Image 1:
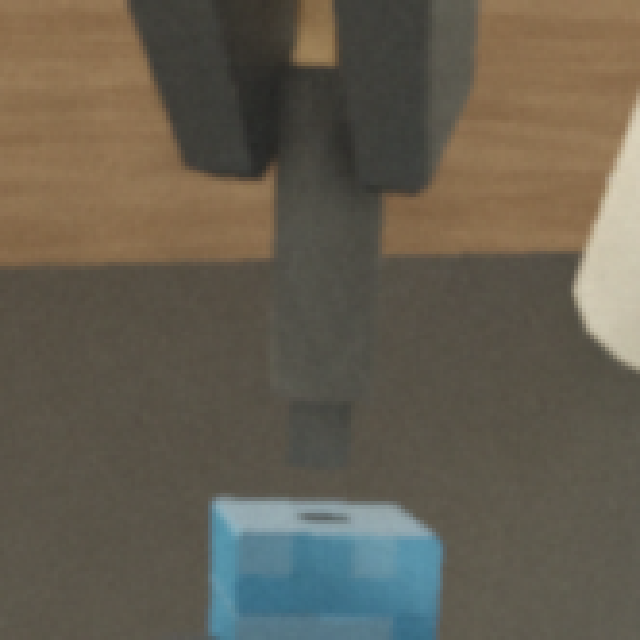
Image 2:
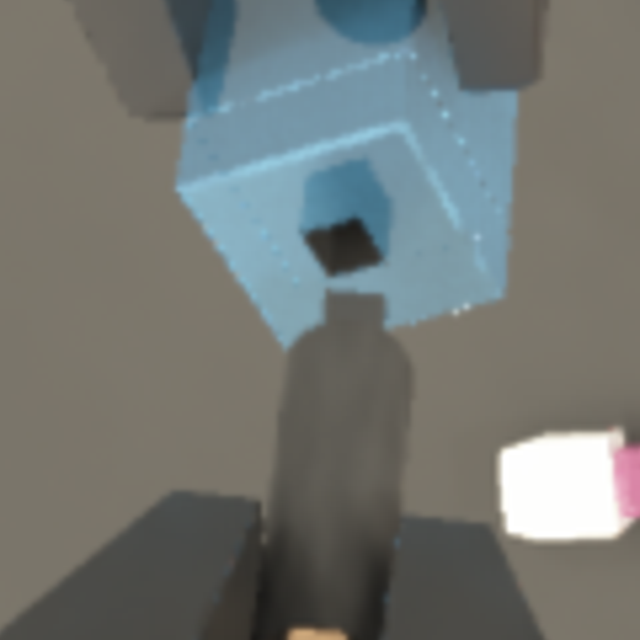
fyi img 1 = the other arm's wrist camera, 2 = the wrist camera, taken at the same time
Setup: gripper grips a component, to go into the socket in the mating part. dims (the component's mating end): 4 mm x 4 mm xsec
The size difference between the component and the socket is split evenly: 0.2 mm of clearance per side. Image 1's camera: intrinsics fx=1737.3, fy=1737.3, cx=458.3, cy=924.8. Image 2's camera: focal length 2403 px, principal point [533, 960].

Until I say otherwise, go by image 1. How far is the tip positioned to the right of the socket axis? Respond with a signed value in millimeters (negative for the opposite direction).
-0.5
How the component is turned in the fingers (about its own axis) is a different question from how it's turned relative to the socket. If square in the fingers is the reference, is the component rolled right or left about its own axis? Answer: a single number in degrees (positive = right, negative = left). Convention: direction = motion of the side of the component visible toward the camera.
0
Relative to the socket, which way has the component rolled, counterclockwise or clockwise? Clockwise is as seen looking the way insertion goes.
Clockwise
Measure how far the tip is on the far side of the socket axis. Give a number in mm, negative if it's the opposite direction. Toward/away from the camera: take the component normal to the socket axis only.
2.0
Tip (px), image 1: [318, 465]
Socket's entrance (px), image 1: [323, 517]
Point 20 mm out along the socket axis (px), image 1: [334, 255]
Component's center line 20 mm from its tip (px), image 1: [329, 200]
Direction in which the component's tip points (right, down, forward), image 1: [-0.07, 0.93, 0.37]
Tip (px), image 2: [355, 312]
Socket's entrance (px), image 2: [343, 248]
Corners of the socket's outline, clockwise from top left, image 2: [299, 233], [358, 216], [387, 262], [328, 278]
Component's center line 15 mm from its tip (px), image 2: [336, 492]
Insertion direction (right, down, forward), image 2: [0.04, -0.87, 0.48]
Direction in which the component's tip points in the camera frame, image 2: [0.04, -0.87, 0.48]
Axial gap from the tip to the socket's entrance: 3.9 mm
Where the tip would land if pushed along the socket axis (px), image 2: [359, 269]
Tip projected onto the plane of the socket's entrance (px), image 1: [316, 513]
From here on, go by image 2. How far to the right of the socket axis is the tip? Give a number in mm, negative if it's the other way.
1.2
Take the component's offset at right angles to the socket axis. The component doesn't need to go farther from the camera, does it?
No, it doesn't.
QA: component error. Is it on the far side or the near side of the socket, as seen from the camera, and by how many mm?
Far side, 1.7 mm
